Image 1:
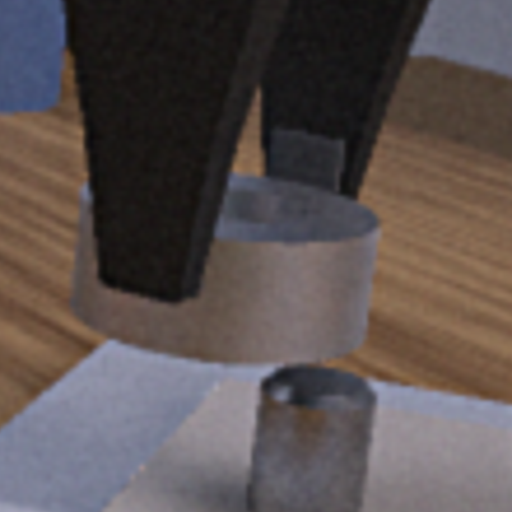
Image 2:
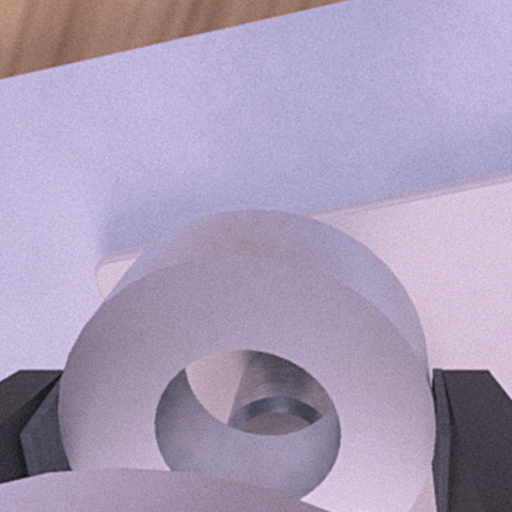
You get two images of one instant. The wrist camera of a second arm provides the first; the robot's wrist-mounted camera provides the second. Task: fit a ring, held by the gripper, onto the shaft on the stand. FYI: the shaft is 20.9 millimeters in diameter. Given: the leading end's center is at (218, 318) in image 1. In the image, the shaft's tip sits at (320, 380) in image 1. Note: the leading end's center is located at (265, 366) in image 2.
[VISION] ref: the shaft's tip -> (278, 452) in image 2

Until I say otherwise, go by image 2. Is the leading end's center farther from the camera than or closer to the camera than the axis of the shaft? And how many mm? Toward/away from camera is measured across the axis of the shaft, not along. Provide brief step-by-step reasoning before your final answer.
Image 2: leading end at (265, 366), shaft at (278, 452)
Image 1: leading end at (218, 318), shaft at (320, 380)
Let g be the gap along the axis, d the offset away from image 2's camera, and s the offset to the right in image 2
s ≈ -5.4 mm
In image 2 it looks -13.4 mm out along the axis: 0.54 g + 0.84 d + 0.03 s = -13.4
In image 1 it looks 8.5 mm out along the axis: 0.95 g - 0.18 d + 0.25 s = 8.5
Solving: g = 6.6 mm, d = -20.0 mm
=> closer, 20.0 mm

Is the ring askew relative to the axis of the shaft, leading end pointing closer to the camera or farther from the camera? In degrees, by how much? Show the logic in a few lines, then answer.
If it were straight, the ring would be seen about 27° from end-on
It's seen about 27° from end-on
Its back end leans 27 - 27 = 0°
=> 0°

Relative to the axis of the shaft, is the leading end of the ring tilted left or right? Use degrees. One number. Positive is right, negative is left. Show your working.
Leading end at (265, 366)
20 mm back along its center line: (249, 429)
If it were straight, that would be at (249, 429)
The difference has a component of 0.0 px left
At about 7.08 px/mm, that's 0.0 / 7.08 = 0.0 mm
Its back end leans asin(0.0 / 20) = 0° that way
=> 0
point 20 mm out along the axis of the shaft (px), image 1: (334, 270)
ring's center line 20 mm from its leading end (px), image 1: (230, 210)
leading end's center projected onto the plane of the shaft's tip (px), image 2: (270, 349)
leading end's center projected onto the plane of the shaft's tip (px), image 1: (214, 354)

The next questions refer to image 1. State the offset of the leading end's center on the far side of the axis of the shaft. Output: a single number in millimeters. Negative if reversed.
7.7
